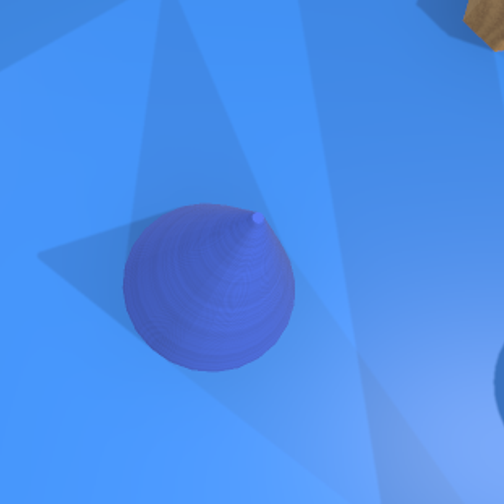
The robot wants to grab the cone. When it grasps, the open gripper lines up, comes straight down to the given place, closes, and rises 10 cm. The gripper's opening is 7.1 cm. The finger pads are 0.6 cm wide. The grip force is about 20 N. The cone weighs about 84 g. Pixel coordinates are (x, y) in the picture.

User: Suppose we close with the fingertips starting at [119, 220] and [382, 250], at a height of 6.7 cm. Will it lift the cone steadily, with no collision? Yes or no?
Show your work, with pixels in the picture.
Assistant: Way in: clear.
The fingers overlap it by 1.2 cm from their tips.
Width at the pads: 1.1 cm
Once gripped, the pads press on it about 20° from head-on.
Weight: about 84 g
Center of mass: [218, 272], 0.1 cm horizontally from the middle of where it's gripped
The pads can hold that.
Answer: Yes
